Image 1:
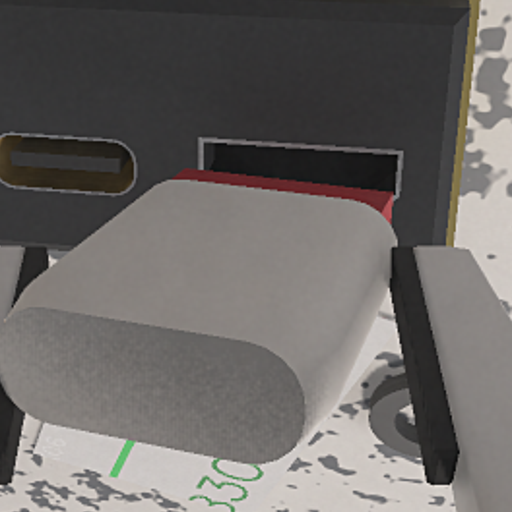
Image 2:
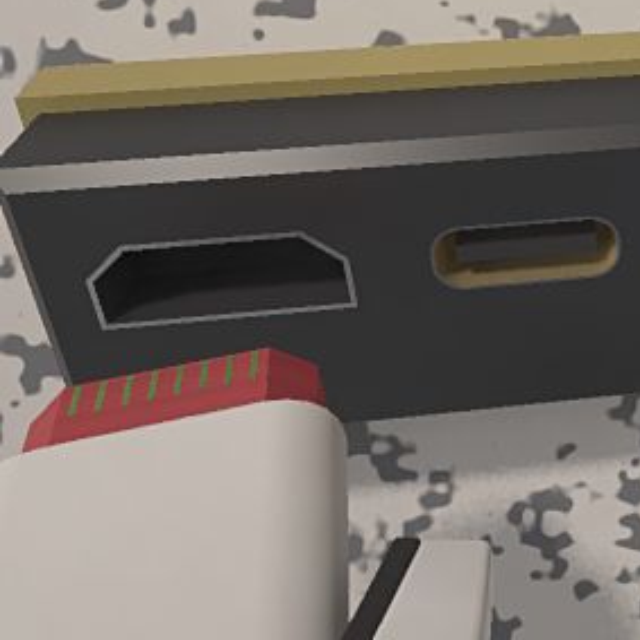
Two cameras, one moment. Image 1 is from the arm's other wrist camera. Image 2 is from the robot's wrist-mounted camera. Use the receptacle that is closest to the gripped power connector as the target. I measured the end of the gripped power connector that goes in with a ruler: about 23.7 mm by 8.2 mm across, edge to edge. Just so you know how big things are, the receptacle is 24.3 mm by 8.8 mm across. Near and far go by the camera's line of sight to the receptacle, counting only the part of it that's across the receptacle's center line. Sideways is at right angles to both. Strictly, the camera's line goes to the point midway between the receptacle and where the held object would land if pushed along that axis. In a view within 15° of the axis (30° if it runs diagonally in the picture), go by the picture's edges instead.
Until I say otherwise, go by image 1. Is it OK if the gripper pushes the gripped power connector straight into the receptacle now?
Not yet. Swing the gripped power connector's rear end 10° right, pivoting on its tip. Move the gripped power connector 2 mm away from the camera. Then push it straight in.

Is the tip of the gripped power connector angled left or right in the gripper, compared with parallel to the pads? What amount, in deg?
Right, 19°

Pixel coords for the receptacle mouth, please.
(298, 180)

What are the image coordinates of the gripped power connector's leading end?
(285, 214)

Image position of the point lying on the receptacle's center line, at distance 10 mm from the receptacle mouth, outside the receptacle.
(289, 211)

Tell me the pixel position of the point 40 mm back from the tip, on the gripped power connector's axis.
(149, 376)

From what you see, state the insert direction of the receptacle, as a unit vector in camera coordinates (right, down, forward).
[0.17, -0.39, 0.91]

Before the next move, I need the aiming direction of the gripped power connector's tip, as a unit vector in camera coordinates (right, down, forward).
[0.32, -0.31, 0.89]

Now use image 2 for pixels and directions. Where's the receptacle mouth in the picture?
(221, 279)

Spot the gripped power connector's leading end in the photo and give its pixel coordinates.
(181, 398)

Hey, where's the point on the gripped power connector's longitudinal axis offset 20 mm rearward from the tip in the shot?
(150, 589)

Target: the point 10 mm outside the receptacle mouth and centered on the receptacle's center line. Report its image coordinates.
(193, 342)

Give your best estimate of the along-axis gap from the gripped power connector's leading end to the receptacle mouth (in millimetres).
15 mm

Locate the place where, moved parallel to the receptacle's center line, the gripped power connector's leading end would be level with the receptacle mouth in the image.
(226, 295)

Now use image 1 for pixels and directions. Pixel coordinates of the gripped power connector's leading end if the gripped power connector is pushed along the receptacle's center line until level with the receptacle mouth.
(298, 165)

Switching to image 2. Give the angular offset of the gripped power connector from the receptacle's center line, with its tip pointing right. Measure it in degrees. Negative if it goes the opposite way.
-10

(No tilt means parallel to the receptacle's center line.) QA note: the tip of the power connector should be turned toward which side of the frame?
Right

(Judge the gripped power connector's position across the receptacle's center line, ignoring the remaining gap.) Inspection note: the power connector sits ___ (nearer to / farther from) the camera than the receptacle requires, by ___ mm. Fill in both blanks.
Farther from, 2 mm
